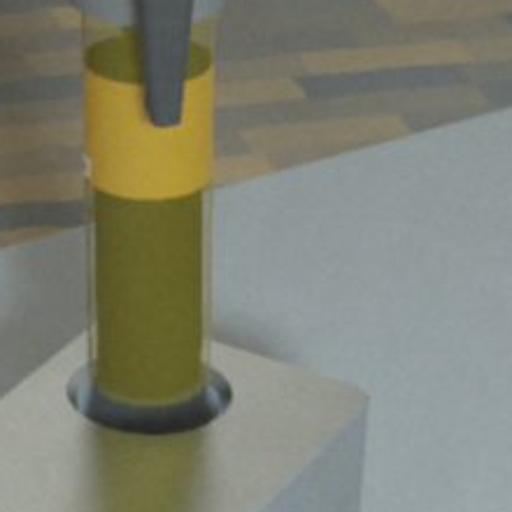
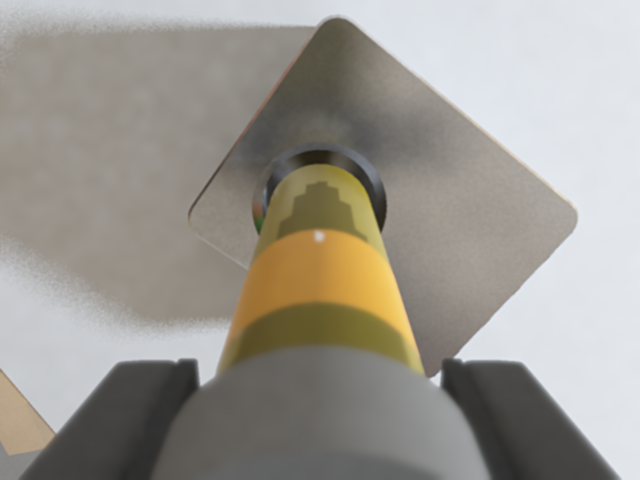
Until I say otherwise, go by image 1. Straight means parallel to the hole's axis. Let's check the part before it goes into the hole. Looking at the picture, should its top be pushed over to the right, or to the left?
Right
